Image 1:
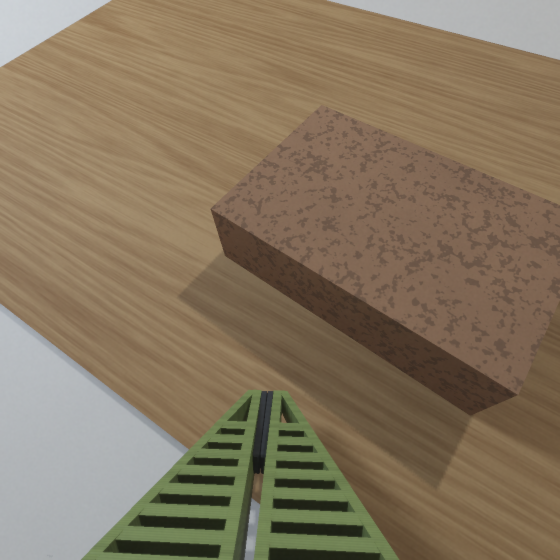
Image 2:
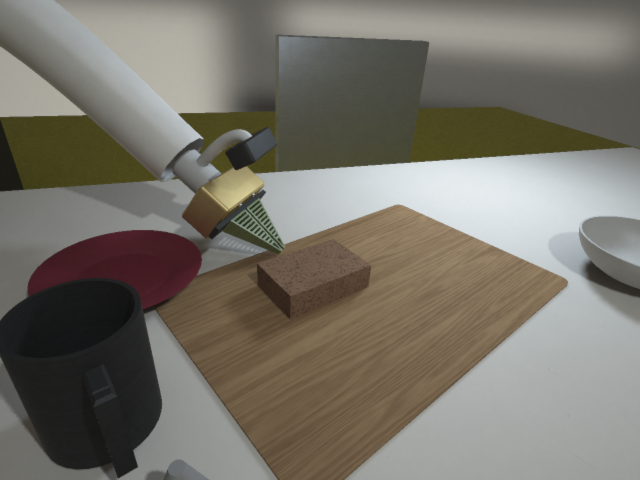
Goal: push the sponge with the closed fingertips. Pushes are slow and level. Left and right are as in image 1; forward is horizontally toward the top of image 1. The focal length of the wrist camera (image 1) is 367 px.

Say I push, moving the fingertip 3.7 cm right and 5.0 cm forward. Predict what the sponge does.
It slides along with almost no turn.

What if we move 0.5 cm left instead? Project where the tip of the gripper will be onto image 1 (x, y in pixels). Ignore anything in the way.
(250, 398)

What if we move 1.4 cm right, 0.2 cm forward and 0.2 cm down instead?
(310, 392)

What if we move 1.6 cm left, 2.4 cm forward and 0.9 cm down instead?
(227, 338)
